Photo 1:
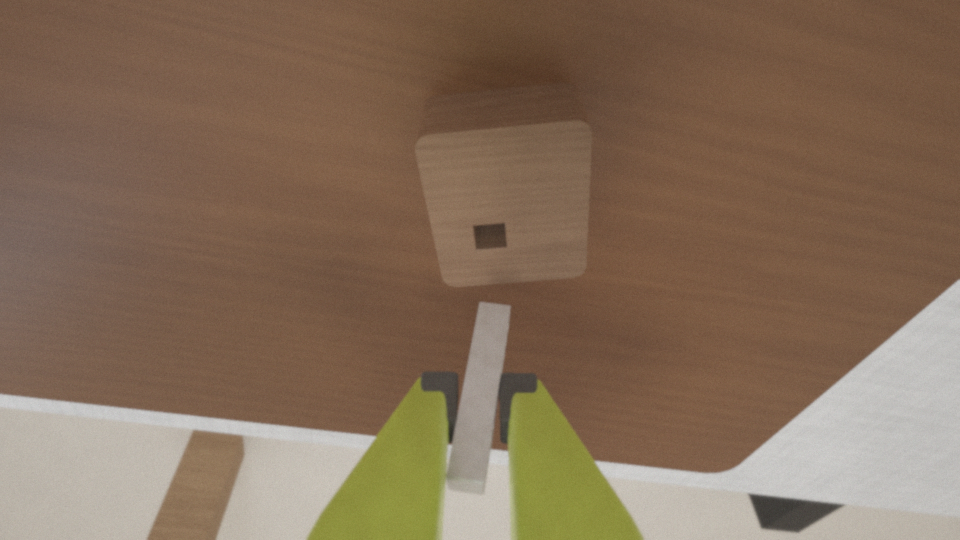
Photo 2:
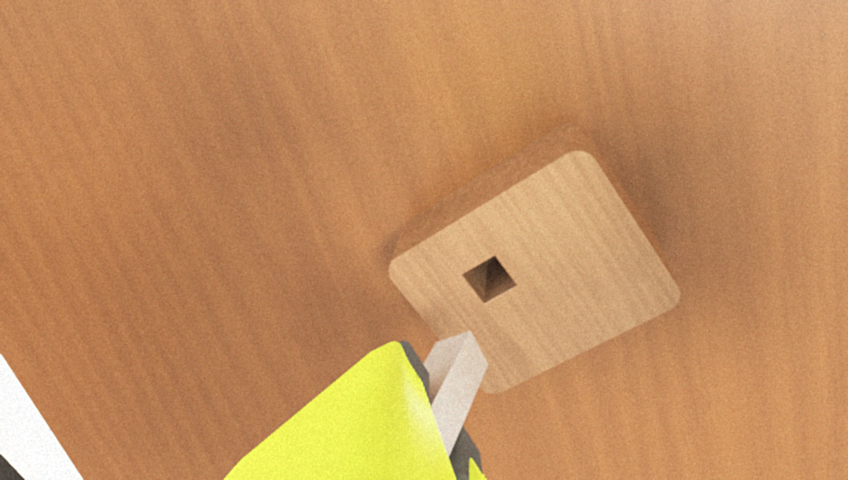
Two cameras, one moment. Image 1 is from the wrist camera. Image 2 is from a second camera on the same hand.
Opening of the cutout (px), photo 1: (490, 237)
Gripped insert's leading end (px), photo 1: (494, 311)
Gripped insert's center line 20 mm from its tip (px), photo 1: (483, 377)
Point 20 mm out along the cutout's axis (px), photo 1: (491, 285)
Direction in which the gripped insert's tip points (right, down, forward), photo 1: [0.15, -0.76, 0.63]
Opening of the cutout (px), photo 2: (489, 280)
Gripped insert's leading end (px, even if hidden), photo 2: (462, 352)
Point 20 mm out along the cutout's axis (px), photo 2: (485, 327)
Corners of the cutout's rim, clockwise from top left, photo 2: (461, 275), (494, 256), (517, 285), (483, 304)
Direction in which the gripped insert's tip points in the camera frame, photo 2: [0.30, -0.35, 0.89]
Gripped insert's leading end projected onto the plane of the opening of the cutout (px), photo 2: (470, 292)
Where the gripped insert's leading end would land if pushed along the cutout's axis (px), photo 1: (492, 251)
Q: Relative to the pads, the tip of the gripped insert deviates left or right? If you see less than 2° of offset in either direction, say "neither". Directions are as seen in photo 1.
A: Right
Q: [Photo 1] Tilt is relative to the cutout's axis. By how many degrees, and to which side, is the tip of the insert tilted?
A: 9° to the right
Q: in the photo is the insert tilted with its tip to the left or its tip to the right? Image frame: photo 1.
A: right
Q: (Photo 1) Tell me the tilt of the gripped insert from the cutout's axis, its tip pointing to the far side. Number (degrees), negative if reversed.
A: -7
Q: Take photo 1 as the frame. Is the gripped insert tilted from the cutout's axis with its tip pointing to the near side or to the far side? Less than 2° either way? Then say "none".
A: Near side
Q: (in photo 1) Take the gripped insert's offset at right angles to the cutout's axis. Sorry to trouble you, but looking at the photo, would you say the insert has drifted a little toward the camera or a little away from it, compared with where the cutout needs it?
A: away
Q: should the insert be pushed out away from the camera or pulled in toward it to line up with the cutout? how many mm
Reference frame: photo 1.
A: pulled in toward the camera, 6 mm
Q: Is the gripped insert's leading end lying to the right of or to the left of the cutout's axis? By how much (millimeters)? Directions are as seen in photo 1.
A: 1 mm right
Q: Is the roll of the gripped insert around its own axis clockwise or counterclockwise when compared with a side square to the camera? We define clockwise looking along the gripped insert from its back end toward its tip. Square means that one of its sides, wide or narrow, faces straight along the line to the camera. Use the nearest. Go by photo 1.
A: Counterclockwise
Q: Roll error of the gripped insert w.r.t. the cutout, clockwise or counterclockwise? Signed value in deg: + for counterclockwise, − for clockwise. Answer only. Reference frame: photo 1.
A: -7
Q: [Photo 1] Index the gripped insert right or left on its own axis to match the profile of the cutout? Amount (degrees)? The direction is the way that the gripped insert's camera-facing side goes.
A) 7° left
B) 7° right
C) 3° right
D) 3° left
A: A
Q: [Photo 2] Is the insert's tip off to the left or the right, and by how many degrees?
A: The right, 11°
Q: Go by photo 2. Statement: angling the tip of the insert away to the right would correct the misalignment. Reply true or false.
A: false
